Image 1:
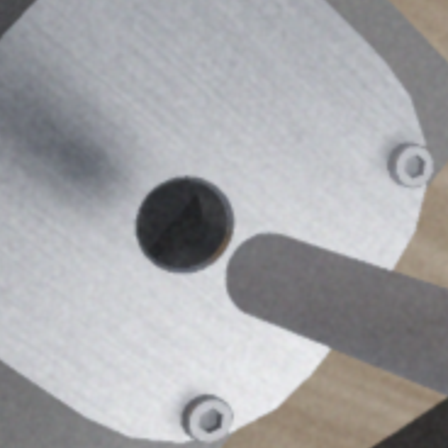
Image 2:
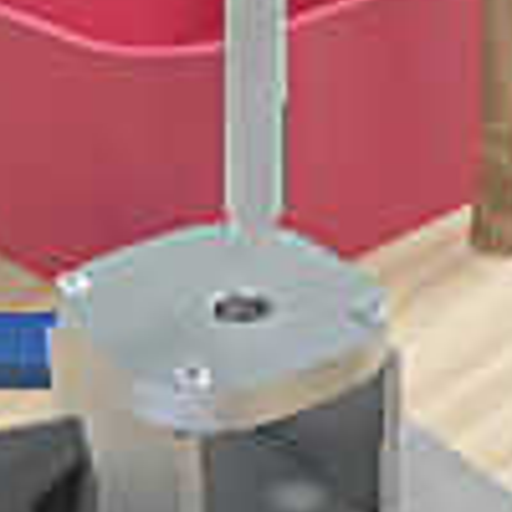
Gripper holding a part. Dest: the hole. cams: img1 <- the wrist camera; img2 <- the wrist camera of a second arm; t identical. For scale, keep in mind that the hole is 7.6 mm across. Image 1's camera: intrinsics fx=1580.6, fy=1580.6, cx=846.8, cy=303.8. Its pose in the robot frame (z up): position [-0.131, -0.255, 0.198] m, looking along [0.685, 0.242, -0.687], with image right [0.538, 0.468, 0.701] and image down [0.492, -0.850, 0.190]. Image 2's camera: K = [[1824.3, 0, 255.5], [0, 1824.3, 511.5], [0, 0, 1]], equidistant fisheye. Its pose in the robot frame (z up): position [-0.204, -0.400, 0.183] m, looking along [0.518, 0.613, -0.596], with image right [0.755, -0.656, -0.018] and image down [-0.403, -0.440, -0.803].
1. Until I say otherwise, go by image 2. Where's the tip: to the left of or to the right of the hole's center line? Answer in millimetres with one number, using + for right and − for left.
1.9
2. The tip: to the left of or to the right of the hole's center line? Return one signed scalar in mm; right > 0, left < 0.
1.9
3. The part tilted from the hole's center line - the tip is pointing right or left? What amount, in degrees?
left, 1°
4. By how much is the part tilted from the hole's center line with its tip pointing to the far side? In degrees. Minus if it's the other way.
-3
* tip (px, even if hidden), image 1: (240, 265)
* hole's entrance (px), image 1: (186, 225)
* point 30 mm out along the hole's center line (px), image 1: (358, 290)
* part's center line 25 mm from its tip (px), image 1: (413, 328)
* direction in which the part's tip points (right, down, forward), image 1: [-0.74, -0.20, 0.65]
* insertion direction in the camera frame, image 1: [-0.70, -0.19, 0.69]
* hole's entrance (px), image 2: (240, 306)
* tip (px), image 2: (253, 240)
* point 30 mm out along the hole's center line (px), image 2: (234, 93)
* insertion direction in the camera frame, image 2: [0.02, 0.80, 0.60]
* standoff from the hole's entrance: 9.6 mm
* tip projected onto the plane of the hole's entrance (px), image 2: (255, 305)
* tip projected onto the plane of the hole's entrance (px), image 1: (191, 246)
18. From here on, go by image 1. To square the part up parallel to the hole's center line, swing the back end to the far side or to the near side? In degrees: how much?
near side, 3°
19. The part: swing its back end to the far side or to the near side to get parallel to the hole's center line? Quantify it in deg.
near side, 3°
